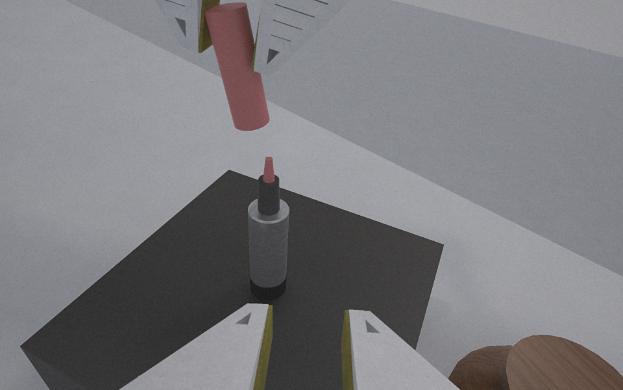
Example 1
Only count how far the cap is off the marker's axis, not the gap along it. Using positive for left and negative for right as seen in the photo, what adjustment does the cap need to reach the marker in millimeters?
-5 mm

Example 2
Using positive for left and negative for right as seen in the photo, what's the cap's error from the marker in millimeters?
+5 mm

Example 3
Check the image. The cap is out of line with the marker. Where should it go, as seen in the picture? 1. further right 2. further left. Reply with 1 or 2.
1

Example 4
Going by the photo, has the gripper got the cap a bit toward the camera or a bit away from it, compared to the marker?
A bit away from the camera, 1 mm.

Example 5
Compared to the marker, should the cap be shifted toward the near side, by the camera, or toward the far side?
Toward the near side, 1 mm.

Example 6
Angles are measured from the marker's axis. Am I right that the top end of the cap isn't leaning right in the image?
Yes

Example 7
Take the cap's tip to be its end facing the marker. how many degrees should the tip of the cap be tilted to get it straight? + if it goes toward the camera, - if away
-2.8°

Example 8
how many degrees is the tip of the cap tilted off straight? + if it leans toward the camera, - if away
+2.8°
